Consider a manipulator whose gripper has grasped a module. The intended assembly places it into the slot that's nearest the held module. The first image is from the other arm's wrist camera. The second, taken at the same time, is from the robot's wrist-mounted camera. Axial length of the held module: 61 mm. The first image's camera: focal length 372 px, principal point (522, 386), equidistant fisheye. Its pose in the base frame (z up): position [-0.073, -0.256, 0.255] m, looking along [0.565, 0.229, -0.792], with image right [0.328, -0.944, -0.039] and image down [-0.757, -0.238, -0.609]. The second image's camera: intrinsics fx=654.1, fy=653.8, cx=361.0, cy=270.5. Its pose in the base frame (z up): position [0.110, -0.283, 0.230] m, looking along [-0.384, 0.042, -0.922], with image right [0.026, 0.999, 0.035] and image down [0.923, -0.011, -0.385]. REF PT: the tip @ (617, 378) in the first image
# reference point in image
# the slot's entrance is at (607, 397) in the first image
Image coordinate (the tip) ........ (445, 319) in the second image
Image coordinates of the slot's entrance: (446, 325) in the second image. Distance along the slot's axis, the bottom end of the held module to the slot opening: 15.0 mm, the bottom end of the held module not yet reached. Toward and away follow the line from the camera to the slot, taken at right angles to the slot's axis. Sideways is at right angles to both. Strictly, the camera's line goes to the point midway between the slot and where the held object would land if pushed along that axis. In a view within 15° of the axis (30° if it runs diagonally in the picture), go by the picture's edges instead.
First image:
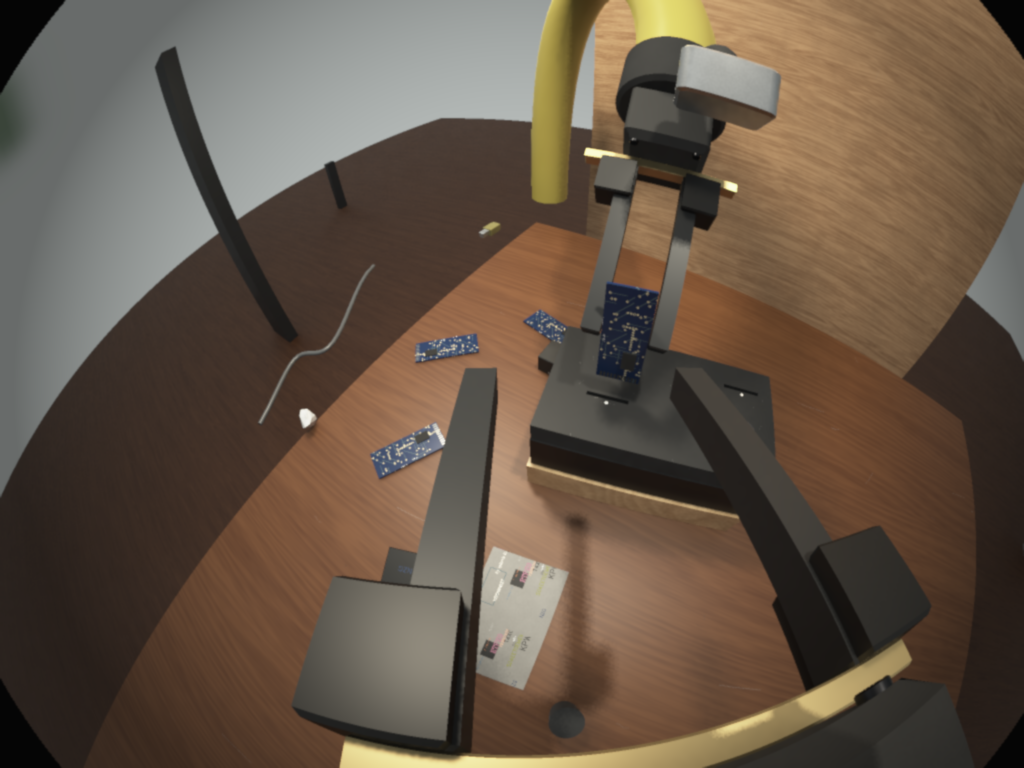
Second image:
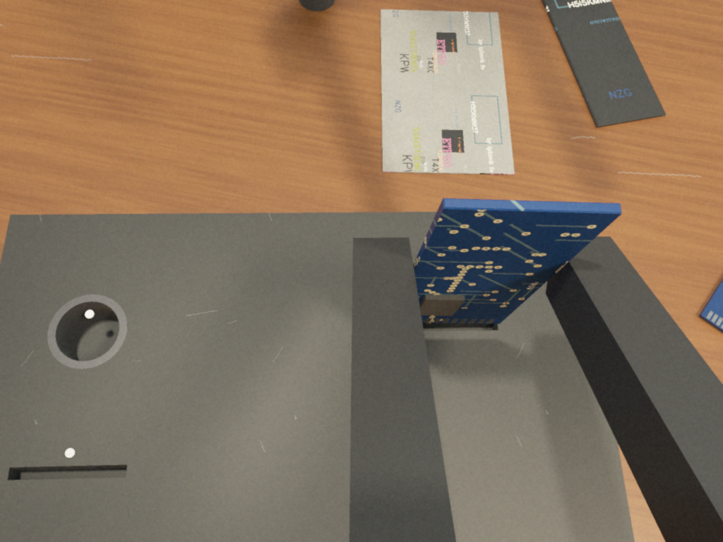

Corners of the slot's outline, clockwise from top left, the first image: (587, 390), (628, 401), (628, 404), (586, 394)
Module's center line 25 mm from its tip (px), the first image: (623, 345)
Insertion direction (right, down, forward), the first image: [0.04, 0.61, 0.79]
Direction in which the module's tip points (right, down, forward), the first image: [0.05, 0.67, 0.74]
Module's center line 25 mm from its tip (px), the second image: (471, 286)
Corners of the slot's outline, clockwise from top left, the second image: (393, 321), (497, 319), (498, 330), (394, 331)
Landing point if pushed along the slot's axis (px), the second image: (435, 339)
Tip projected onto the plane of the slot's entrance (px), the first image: (613, 394)

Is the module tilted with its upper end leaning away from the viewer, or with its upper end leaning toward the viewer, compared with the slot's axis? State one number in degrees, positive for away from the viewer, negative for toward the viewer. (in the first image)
+3.8

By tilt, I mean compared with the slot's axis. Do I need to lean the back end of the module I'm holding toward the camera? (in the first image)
Yes.

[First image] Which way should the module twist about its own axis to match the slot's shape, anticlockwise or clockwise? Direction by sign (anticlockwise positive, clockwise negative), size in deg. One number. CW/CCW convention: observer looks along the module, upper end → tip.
+1.1

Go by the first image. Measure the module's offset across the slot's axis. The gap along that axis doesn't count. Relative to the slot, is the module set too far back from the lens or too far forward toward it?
Too far back from the lens, 3.4 mm.

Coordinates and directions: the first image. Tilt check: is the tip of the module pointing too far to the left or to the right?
right

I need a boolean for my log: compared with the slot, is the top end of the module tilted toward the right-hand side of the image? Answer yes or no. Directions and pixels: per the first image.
no

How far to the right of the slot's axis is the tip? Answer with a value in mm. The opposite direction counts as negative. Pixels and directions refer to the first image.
+2.7

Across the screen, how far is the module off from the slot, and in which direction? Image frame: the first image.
2.7 mm to the right

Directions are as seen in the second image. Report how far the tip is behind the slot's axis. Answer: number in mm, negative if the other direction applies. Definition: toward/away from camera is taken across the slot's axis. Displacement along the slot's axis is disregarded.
-4.3
